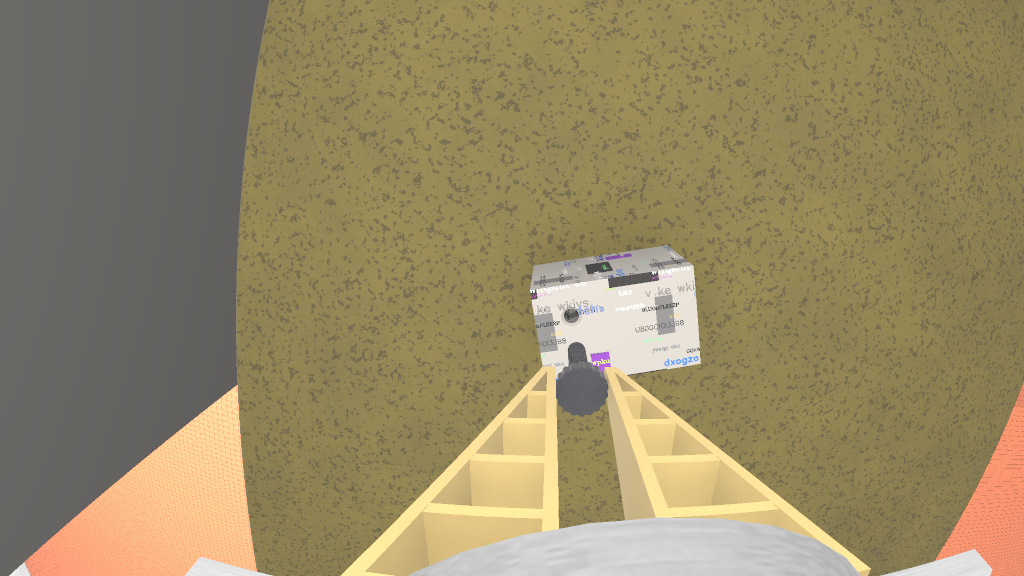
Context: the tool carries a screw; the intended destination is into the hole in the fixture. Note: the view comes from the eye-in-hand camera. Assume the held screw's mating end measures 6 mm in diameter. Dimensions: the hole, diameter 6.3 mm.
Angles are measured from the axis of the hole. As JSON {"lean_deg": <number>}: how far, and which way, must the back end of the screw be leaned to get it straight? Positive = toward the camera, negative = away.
{"lean_deg": -2.6}
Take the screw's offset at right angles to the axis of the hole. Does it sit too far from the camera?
No.
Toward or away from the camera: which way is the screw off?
Toward the camera
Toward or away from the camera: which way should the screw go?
Away from the camera
